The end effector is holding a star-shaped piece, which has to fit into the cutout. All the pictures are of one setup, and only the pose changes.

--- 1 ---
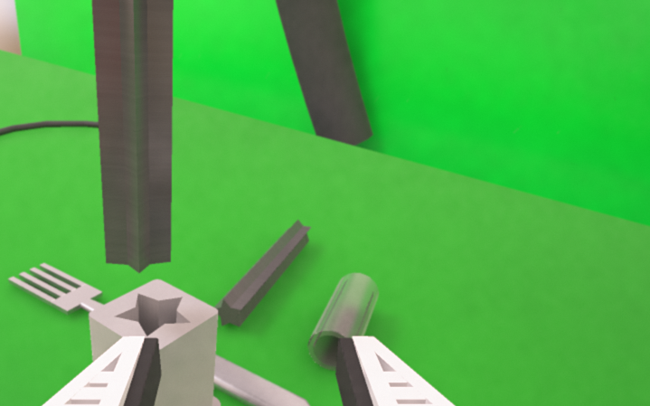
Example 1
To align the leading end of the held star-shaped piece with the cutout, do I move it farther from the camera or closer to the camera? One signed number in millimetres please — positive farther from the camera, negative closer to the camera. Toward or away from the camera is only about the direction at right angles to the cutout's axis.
-3.1
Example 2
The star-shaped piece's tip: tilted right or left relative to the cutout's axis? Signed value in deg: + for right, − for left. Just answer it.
0
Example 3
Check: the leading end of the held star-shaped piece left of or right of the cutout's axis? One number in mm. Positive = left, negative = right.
3.2
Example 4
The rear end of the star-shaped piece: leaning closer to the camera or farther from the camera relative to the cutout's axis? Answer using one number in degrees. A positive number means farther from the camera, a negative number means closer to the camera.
2
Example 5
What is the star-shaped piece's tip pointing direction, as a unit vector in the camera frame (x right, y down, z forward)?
[-0.08, 0.88, 0.46]
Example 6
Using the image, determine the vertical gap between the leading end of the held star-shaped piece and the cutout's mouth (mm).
12.1

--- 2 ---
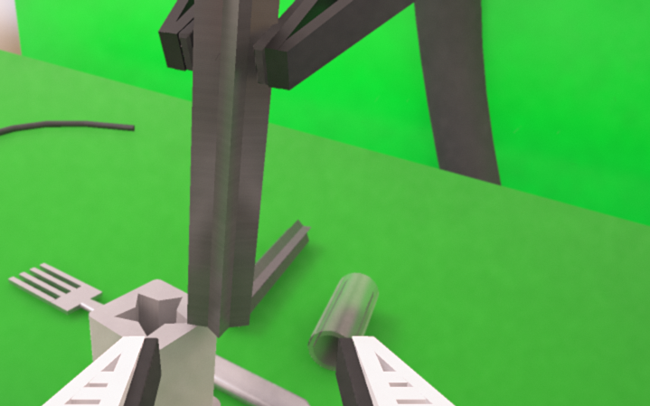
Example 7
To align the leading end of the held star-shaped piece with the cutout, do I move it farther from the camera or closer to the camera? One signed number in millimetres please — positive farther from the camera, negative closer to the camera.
3.1
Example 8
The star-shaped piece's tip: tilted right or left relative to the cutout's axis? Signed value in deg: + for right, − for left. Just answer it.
0
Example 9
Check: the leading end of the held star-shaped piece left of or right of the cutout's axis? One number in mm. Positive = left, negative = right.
-13.8
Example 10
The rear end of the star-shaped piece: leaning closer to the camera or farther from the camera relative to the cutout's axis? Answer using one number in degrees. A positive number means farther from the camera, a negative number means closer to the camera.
0
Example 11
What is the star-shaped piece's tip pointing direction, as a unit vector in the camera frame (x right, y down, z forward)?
[-0.08, 0.86, 0.50]
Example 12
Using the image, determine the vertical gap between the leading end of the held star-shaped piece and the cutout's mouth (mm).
0.7

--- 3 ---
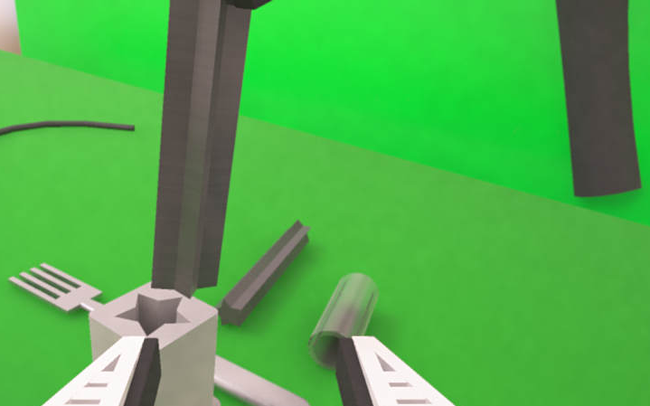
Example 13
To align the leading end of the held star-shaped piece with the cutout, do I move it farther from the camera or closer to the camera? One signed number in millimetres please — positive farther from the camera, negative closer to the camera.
6.1
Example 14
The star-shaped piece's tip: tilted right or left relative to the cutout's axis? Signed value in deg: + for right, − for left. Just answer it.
-4
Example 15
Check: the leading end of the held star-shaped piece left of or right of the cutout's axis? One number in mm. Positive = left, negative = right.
-5.7
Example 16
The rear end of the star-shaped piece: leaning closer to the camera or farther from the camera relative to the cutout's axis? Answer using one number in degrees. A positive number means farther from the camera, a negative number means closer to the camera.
4
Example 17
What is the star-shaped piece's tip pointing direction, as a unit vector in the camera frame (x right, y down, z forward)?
[-0.14, 0.89, 0.43]
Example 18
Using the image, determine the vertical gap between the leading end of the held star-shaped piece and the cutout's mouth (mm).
11.6

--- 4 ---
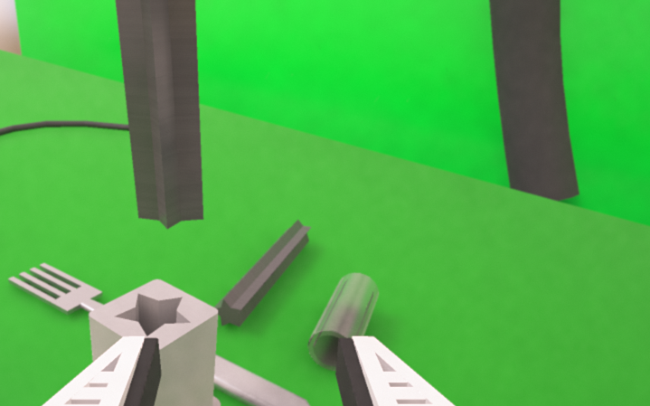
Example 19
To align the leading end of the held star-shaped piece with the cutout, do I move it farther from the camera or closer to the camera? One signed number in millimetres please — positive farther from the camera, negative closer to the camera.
-3.9
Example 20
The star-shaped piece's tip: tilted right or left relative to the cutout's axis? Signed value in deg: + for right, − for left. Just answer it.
4
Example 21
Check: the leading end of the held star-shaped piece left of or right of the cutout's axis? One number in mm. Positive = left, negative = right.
-3.8
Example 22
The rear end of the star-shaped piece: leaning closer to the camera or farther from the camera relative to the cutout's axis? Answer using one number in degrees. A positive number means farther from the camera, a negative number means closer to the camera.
0
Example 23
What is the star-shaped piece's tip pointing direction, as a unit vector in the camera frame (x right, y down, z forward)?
[-0.01, 0.86, 0.52]
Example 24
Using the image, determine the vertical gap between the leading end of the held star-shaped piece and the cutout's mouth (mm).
22.0

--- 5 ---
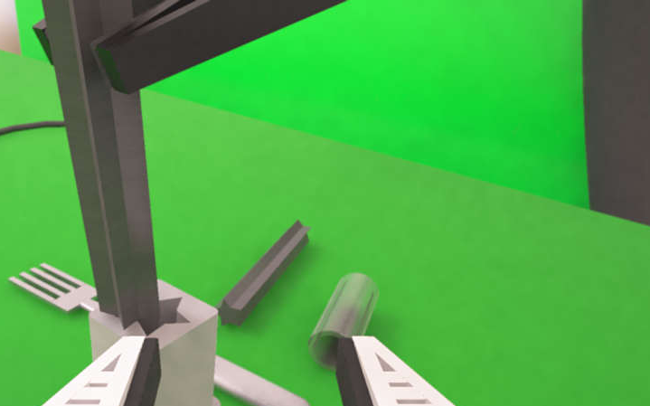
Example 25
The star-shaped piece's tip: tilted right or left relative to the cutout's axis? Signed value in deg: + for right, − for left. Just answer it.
4
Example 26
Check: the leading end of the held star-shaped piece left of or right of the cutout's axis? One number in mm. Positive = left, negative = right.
4.6
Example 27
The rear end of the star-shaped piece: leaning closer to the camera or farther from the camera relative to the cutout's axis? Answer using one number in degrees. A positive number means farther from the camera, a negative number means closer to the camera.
-8
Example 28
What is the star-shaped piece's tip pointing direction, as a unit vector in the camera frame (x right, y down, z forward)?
[-0.04, 0.78, 0.62]
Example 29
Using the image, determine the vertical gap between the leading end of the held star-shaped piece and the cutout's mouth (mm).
1.2

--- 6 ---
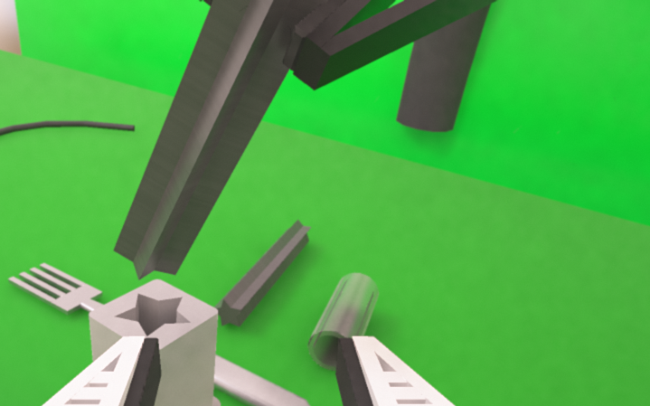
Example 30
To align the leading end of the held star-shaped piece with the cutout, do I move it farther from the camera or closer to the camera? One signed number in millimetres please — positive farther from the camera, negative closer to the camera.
1.0
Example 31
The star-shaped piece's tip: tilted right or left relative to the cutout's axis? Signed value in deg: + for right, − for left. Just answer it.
-18
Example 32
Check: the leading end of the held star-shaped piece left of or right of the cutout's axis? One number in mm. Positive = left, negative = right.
1.3
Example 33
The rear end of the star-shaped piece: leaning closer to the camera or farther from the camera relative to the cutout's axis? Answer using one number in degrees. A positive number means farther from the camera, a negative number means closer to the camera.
-21
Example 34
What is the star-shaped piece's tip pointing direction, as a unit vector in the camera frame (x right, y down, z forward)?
[-0.42, 0.60, 0.68]
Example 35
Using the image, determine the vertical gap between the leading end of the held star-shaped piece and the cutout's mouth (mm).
14.9

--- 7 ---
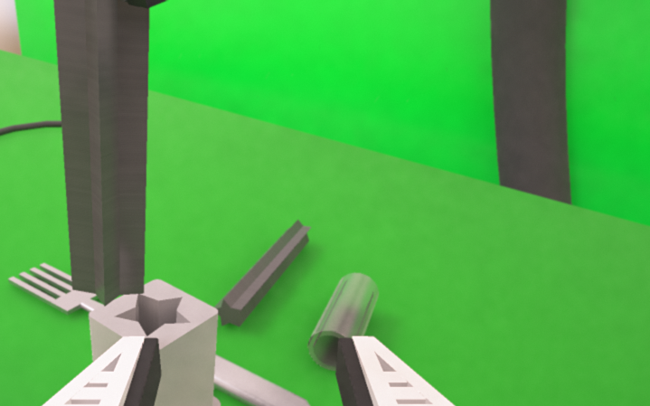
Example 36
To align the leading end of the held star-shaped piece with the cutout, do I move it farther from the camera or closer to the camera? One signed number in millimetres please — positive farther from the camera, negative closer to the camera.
7.5
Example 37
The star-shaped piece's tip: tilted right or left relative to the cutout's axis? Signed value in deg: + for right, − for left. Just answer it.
-2
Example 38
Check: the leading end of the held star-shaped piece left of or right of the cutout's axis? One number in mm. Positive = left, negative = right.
8.8
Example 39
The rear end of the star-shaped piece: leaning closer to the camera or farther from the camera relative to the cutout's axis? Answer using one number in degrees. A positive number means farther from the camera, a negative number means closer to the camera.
-2
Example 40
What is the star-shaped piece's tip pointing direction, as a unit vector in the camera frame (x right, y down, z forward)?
[-0.12, 0.85, 0.52]
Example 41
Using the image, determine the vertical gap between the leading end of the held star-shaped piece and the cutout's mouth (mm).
12.1

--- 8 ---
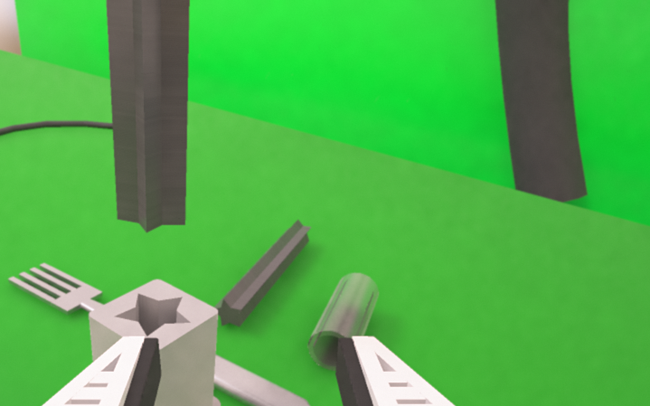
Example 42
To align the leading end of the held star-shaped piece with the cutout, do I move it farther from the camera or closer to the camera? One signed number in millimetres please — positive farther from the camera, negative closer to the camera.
0.0
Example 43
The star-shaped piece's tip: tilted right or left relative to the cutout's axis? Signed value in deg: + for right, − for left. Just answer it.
0
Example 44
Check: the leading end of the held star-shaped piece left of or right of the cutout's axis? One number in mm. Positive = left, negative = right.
0.0
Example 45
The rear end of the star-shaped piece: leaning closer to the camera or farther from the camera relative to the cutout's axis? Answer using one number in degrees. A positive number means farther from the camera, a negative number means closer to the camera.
0
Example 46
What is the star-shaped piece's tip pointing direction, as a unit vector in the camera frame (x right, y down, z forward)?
[-0.08, 0.86, 0.50]
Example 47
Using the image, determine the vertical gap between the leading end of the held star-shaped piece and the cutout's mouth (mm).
22.9
